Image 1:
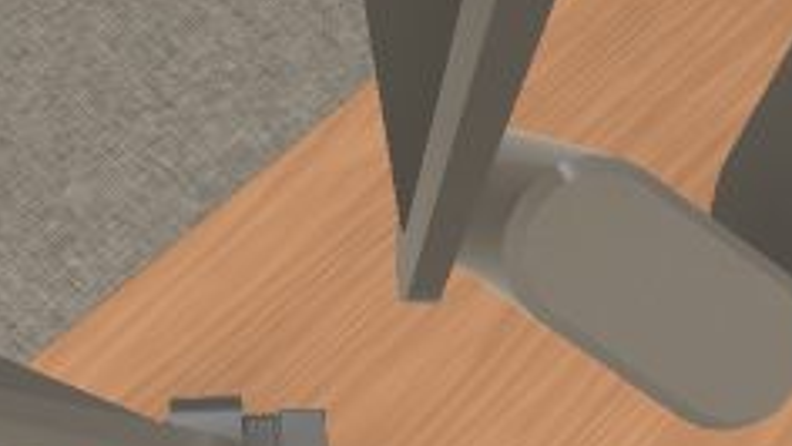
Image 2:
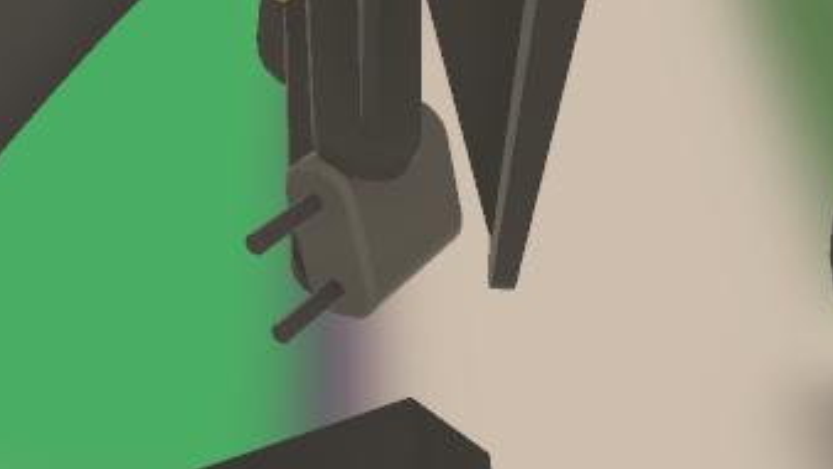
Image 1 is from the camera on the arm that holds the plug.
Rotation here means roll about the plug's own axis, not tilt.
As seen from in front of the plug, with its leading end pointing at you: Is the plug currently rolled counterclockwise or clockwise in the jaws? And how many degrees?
31.2° counterclockwise
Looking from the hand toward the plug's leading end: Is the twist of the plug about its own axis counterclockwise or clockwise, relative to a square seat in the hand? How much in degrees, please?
31.2° clockwise
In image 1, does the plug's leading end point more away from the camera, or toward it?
away
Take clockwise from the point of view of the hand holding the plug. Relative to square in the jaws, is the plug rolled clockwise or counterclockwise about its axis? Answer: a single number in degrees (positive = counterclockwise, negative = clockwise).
-31.2
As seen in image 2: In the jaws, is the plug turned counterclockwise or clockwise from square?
counterclockwise
